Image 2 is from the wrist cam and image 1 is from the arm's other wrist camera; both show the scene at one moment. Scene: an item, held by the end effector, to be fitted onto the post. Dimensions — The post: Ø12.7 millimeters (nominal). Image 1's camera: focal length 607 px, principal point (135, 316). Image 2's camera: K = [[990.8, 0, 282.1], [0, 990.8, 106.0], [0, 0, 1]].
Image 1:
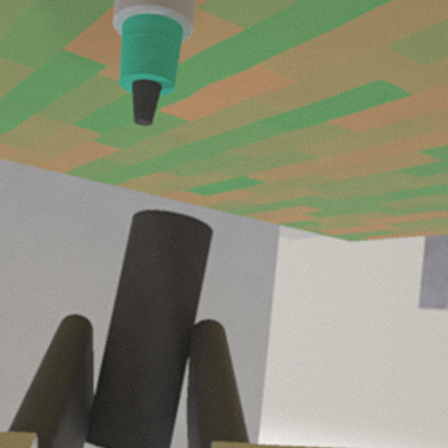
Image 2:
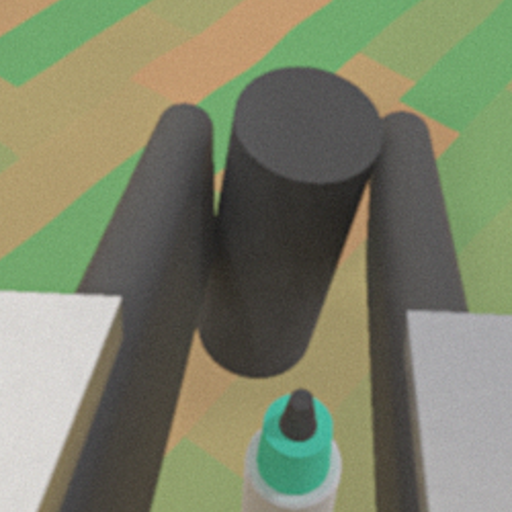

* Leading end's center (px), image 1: (173, 223)
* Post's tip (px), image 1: (143, 122)
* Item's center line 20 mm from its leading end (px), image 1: (153, 320)
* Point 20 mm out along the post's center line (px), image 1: (132, 219)
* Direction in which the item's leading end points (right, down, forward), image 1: [0.20, -0.97, 0.11]
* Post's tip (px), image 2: (301, 399)
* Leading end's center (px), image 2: (254, 326)
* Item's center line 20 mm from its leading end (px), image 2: (274, 250)
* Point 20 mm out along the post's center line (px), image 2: (312, 324)
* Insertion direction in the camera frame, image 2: [-0.06, 0.74, 0.67]
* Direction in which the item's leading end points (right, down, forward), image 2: [-0.15, 0.65, 0.74]
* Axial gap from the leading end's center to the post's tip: 20.3 mm
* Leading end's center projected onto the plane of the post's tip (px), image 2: (249, 402)
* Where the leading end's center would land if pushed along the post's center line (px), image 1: (183, 123)

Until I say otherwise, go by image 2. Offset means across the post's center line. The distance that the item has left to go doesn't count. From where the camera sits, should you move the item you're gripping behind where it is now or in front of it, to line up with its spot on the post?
Behind

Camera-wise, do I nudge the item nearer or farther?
farther

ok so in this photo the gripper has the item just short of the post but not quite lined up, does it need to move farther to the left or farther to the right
farther to the right

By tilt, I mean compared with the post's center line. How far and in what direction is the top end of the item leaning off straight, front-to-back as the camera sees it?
6° toward the camera

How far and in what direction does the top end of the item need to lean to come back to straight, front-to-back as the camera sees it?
6° away from the camera

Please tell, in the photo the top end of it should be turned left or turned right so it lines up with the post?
left
